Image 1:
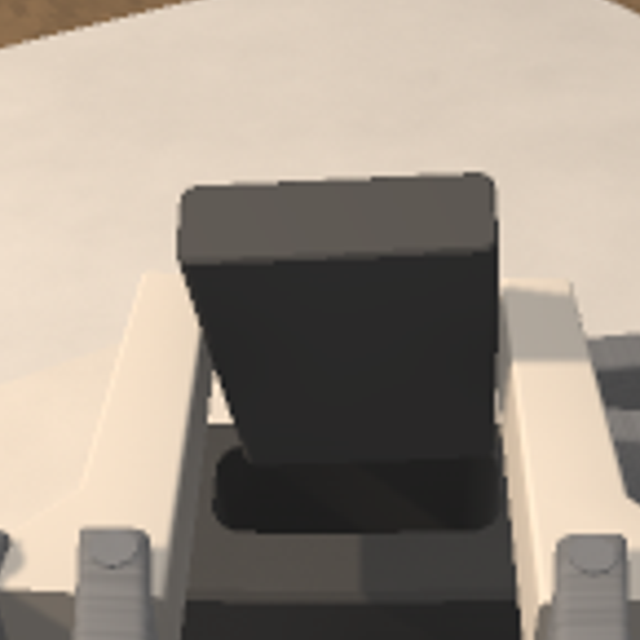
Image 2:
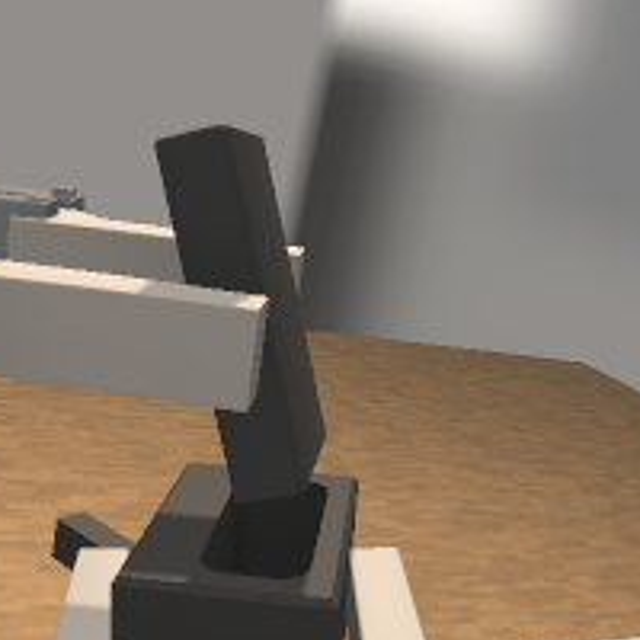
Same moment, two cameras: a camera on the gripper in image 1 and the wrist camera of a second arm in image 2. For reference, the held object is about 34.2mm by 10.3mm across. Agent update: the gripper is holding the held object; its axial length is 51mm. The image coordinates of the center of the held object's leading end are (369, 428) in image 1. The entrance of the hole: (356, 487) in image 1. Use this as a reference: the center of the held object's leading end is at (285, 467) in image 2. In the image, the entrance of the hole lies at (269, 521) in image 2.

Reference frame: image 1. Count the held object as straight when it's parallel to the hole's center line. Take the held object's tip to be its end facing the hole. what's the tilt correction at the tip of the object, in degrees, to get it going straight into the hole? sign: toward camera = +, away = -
+15°

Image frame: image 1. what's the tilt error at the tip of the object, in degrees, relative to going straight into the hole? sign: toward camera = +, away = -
-15°

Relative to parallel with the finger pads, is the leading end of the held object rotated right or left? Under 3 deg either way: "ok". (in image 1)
right

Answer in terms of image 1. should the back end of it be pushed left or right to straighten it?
right

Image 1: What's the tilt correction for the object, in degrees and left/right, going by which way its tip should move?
4° left

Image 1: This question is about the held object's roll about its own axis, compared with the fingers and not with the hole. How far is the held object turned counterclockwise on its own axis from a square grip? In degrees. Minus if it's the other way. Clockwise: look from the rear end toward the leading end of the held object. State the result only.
1

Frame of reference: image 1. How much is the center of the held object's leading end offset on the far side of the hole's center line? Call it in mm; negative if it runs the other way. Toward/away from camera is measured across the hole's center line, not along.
2.2

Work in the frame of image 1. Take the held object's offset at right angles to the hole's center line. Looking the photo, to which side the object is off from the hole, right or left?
Right

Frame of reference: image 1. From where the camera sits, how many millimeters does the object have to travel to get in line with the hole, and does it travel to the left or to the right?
1.9 mm, to the left
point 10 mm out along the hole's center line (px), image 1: (355, 441)
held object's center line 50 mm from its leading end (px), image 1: (336, 221)
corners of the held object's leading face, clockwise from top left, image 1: (250, 402), (489, 393), (493, 454), (247, 463)
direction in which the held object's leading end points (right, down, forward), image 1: [0.06, 0.60, 0.80]
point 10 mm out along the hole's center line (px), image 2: (272, 462)
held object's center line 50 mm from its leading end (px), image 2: (214, 143)
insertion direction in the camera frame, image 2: [-0.04, 0.95, 0.32]
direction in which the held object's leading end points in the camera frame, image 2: [0.21, 0.95, 0.21]
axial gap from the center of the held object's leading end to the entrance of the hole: 10.0 mm
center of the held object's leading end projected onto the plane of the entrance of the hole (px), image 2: (281, 527)
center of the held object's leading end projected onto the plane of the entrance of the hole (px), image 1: (370, 475)

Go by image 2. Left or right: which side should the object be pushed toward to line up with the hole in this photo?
left

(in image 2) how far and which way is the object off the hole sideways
2.0 mm right
